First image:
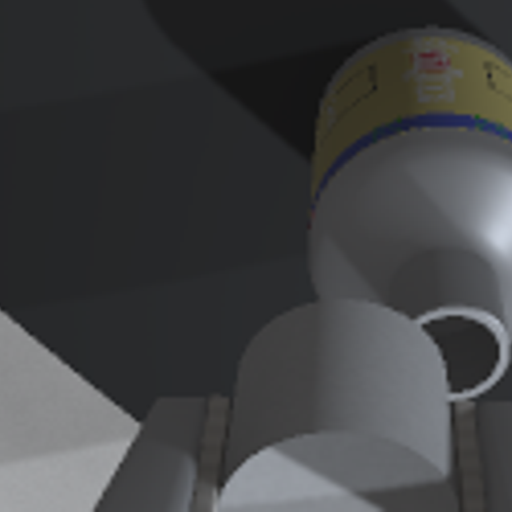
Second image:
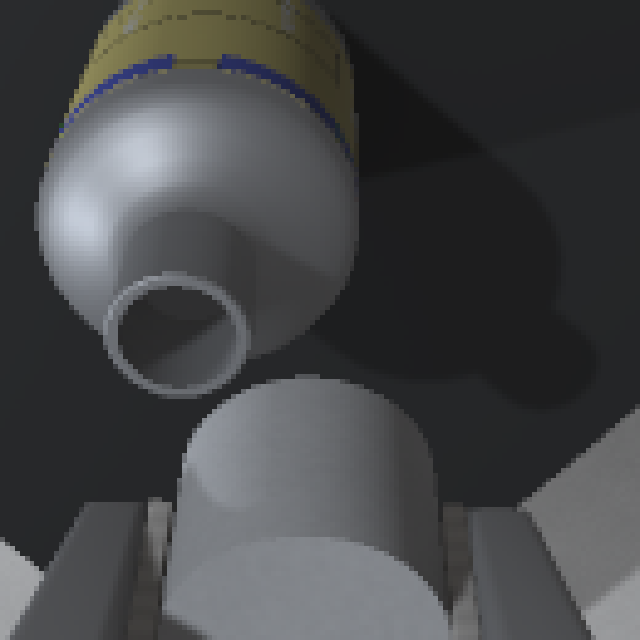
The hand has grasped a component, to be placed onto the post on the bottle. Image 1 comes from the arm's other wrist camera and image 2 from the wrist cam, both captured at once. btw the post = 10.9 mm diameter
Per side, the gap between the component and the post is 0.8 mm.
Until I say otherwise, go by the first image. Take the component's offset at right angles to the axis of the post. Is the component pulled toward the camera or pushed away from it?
pulled
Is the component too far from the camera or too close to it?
Too close to the camera, by 5 mm.
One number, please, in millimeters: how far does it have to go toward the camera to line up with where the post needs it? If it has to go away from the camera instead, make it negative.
-5 mm
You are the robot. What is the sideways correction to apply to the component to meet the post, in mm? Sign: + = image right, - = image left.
+9 mm
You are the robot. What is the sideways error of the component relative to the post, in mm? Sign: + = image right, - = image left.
-9 mm
